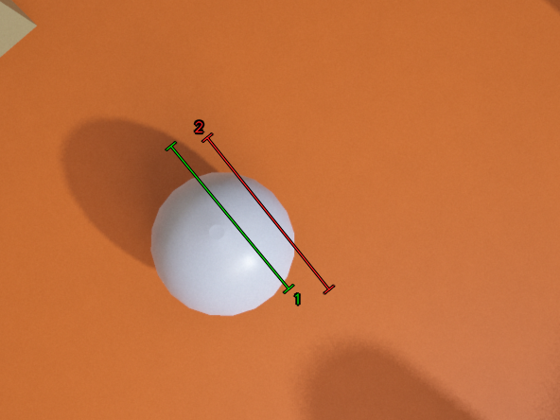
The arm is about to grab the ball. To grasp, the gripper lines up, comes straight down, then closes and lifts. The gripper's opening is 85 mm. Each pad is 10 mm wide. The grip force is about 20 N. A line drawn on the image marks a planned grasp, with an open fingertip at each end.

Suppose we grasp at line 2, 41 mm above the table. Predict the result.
It slips out of the fingers as they lift.
